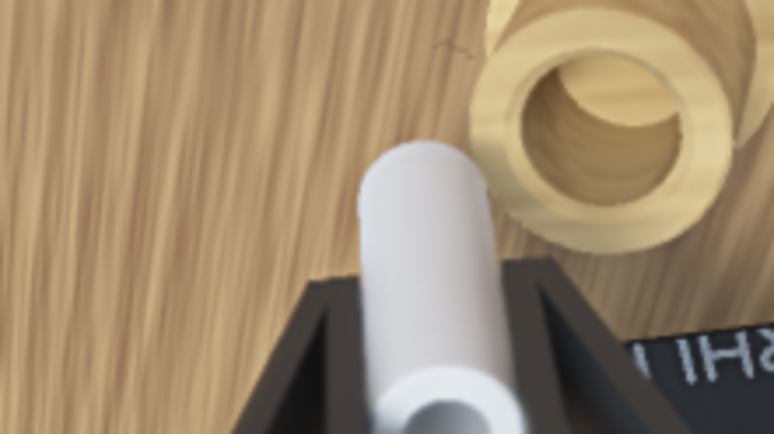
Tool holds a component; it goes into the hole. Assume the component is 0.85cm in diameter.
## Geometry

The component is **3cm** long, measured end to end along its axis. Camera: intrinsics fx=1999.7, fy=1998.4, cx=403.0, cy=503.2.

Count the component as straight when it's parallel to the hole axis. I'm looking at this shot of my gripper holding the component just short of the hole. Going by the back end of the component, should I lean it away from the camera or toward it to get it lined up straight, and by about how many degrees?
Away from the camera, 8°
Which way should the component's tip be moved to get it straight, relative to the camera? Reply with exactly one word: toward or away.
toward
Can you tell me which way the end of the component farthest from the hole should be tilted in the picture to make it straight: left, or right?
Left
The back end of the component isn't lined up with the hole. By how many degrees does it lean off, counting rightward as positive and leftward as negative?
+14°
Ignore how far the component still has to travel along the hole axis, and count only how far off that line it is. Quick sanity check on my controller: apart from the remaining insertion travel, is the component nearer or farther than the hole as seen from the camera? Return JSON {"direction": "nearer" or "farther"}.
{"direction": "farther"}
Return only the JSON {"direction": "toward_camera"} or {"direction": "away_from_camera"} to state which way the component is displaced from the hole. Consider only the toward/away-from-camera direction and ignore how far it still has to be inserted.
{"direction": "away_from_camera"}
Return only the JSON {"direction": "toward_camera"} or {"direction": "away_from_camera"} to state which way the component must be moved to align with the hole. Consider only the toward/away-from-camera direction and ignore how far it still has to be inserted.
{"direction": "toward_camera"}
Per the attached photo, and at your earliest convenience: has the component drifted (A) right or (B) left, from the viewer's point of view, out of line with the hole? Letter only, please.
B
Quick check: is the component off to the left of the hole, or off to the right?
It's off to the left.
